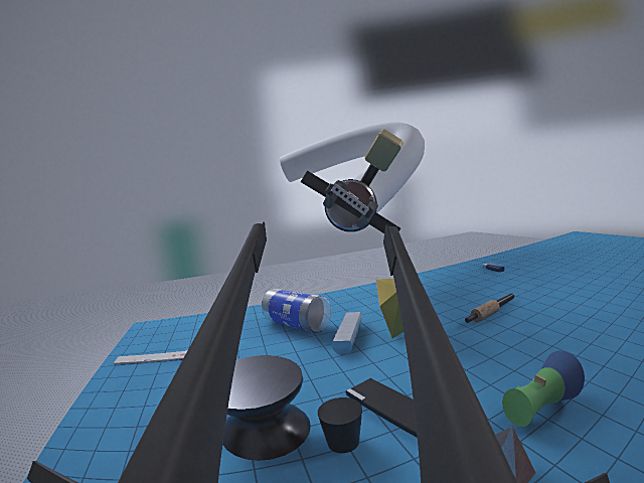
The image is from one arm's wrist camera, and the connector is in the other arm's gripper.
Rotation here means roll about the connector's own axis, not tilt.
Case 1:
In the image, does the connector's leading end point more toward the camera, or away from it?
toward
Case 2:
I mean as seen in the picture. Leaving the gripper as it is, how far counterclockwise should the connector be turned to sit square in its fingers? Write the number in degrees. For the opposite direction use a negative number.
5
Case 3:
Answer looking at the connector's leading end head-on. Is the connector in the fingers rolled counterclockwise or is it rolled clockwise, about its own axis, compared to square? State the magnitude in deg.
clockwise, 5°
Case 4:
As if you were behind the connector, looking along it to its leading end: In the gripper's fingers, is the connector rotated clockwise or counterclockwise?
counterclockwise
